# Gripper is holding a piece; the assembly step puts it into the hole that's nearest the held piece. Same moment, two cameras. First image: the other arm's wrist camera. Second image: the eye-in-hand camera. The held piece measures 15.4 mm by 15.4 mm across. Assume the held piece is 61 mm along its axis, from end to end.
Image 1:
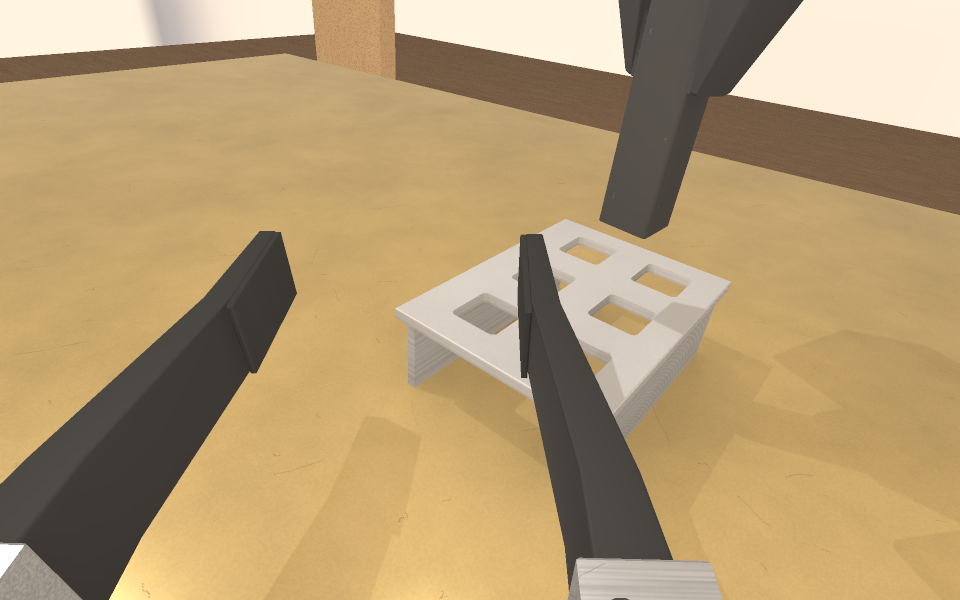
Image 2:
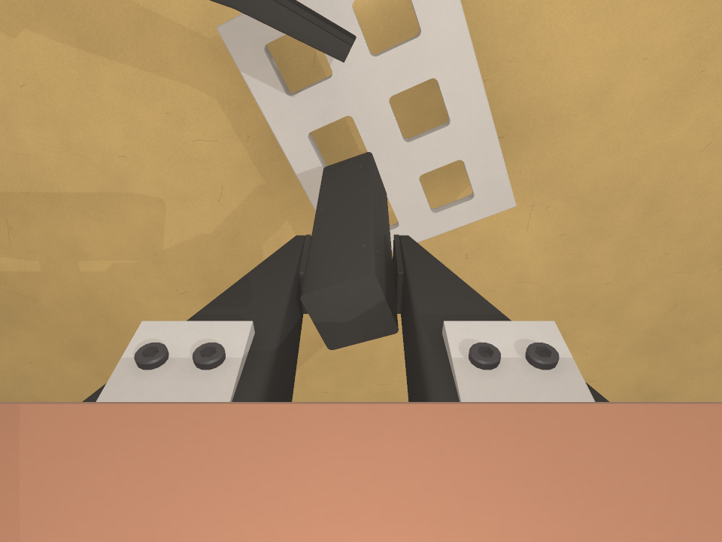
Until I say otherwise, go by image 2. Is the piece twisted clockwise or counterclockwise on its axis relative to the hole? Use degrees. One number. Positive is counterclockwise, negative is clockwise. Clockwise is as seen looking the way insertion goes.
-3
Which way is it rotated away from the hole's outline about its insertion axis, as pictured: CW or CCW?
CW
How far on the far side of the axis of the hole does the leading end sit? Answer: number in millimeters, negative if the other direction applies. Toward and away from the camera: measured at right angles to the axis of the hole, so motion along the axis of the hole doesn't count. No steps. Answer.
0.5
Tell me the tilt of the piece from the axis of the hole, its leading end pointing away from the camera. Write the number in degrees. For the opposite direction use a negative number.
-1
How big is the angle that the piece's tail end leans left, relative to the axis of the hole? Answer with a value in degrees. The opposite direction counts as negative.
1
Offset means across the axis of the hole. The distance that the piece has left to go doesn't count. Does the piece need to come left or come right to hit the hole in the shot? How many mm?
Left, 5.8 mm
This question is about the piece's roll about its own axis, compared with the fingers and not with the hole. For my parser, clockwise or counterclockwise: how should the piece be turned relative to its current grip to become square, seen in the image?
clockwise
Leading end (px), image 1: (633, 222)
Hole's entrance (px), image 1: (622, 313)
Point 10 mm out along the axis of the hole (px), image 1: (629, 287)
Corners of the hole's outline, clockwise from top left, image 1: (585, 313), (611, 293), (658, 314), (635, 336)
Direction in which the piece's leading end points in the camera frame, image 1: [-0.09, 0.83, 0.56]
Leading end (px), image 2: (355, 182)
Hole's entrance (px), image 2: (338, 146)
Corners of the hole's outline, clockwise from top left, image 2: (306, 133), (351, 114), (370, 158), (327, 176)
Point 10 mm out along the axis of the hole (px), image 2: (338, 156)
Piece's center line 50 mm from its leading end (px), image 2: (351, 280)
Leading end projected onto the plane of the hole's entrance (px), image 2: (355, 148)
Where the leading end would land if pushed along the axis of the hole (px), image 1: (613, 303)
